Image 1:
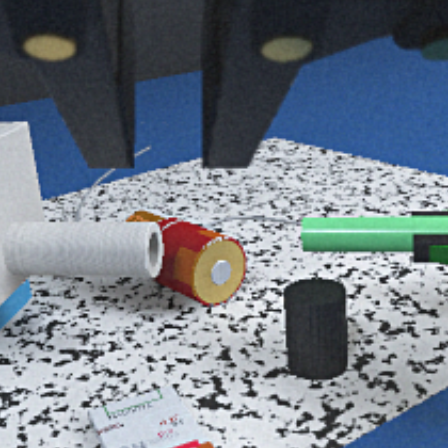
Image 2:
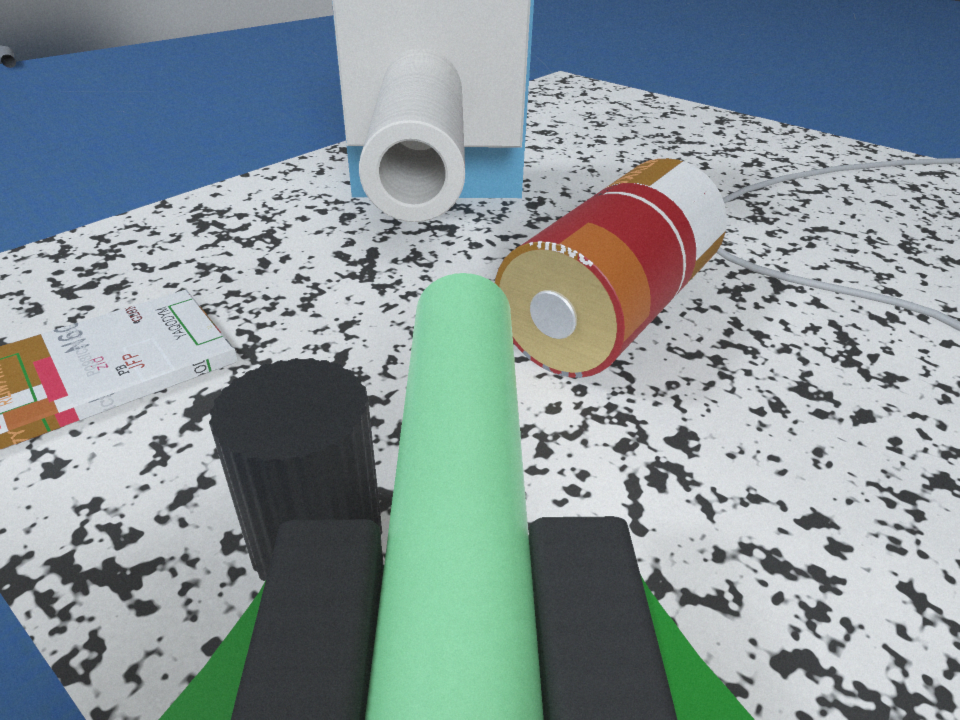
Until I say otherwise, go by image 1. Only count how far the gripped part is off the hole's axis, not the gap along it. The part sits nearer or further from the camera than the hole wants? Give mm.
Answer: Further, 8 mm.

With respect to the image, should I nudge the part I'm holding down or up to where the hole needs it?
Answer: down

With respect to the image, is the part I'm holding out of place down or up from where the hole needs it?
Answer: up

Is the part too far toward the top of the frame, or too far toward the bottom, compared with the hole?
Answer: Too far toward the top
